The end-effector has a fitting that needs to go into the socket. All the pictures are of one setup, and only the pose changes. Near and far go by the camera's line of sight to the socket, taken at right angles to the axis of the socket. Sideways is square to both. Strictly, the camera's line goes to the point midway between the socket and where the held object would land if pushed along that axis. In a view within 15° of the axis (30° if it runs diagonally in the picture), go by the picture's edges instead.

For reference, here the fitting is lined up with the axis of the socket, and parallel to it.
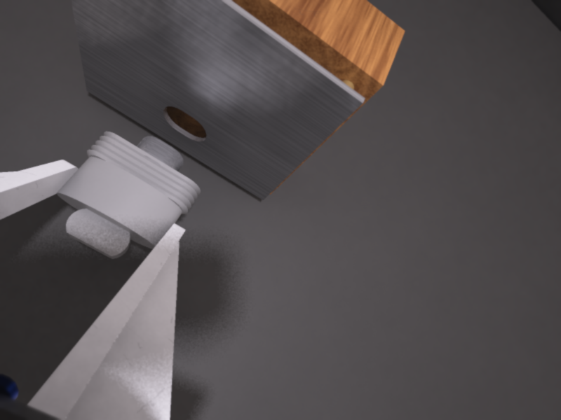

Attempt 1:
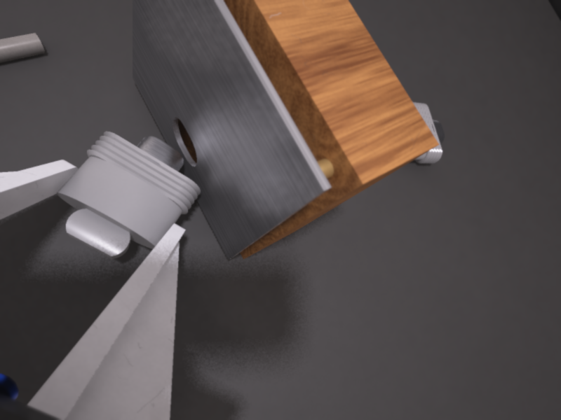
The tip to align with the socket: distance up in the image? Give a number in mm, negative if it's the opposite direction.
0.9

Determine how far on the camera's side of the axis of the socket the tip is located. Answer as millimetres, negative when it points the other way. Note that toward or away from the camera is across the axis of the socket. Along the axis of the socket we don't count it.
-7.9
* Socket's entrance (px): (184, 142)

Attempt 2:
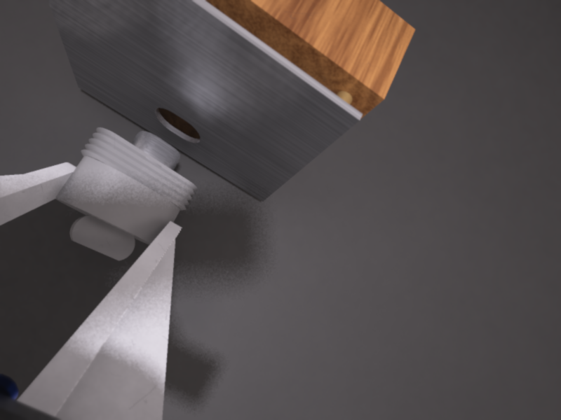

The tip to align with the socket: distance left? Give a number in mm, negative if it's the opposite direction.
-1.1
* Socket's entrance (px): (177, 126)

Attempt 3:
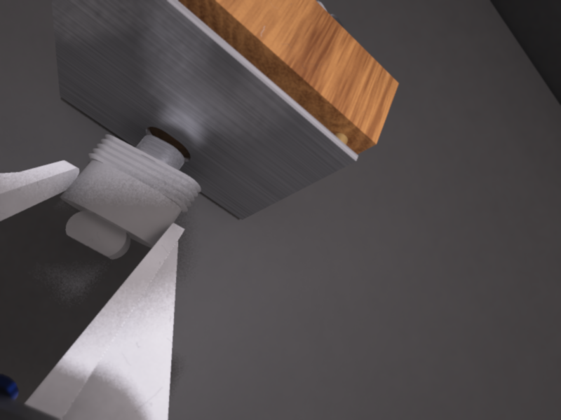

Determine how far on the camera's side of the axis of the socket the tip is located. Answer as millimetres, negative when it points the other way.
3.3
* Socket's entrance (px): (168, 145)
